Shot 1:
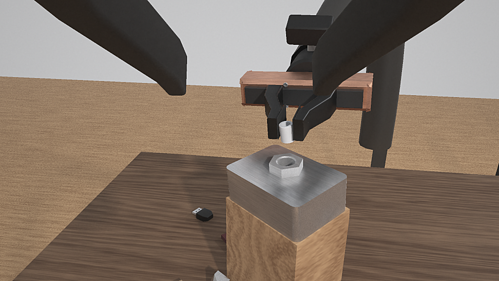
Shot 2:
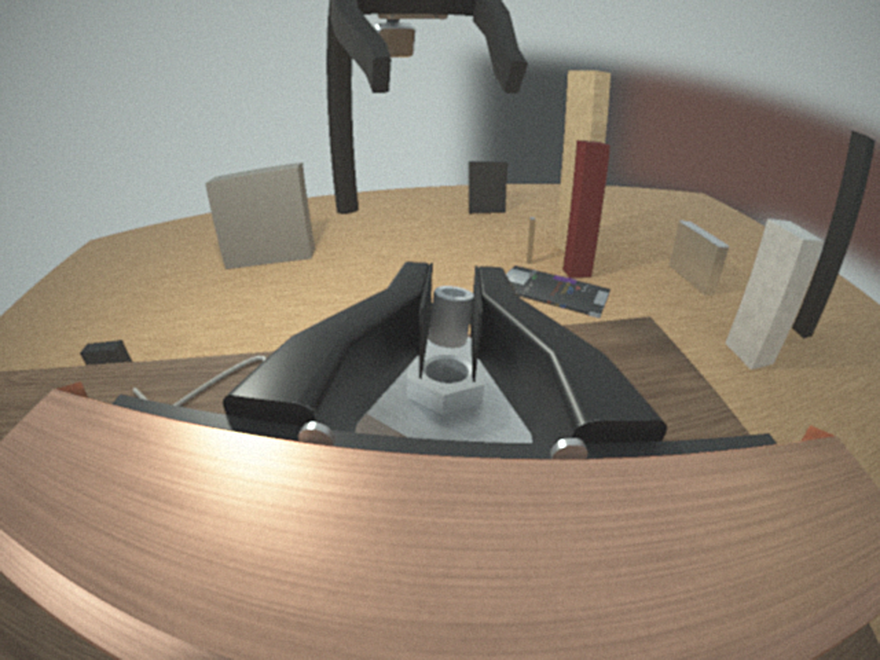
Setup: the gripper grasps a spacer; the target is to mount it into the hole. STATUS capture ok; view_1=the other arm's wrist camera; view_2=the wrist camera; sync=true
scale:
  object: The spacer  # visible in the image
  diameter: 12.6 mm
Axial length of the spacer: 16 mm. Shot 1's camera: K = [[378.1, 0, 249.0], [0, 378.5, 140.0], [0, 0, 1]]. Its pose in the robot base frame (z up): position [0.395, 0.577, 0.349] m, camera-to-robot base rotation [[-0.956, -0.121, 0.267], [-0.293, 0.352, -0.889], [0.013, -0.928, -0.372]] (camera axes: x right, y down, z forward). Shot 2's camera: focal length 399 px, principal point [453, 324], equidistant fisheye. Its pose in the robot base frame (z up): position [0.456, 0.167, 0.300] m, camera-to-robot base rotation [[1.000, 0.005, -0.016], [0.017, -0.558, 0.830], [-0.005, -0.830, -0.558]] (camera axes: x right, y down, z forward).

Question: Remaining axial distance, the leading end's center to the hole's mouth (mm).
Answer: 17.0 mm
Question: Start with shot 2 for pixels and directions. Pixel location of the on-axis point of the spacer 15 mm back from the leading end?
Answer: [454, 294]
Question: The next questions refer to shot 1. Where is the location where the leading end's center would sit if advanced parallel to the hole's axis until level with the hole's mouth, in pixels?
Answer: [288, 156]
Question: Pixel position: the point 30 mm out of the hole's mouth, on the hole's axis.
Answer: [285, 130]
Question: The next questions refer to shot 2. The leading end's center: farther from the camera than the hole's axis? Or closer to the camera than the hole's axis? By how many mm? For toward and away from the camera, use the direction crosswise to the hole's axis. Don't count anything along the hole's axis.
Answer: Closer, 8.2 mm
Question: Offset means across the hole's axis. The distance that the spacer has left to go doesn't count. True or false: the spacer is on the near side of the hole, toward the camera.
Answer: True
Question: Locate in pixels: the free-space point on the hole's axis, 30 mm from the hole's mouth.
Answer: [451, 291]
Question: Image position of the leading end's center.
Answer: [447, 339]
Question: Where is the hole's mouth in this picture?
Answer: [447, 368]
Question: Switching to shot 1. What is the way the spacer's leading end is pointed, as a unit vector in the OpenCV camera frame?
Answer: [0.18, 0.85, 0.49]
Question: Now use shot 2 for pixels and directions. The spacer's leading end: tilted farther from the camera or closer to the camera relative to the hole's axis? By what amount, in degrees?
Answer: Closer, 6 degrees
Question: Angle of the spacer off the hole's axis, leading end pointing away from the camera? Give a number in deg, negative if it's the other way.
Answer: -6
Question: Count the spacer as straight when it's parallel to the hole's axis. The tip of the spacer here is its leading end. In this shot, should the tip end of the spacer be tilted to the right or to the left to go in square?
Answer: It should be tilted to the right.
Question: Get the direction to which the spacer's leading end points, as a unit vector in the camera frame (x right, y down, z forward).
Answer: [-0.14, 0.91, 0.39]
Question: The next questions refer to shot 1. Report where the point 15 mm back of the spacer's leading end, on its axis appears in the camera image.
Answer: [285, 124]
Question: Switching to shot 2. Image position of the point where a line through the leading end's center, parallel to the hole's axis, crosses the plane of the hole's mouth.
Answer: [444, 381]
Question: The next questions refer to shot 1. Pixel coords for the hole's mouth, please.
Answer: [286, 160]
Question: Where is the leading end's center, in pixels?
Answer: [288, 139]
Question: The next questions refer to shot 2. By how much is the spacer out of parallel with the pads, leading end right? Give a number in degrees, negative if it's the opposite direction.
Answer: -5
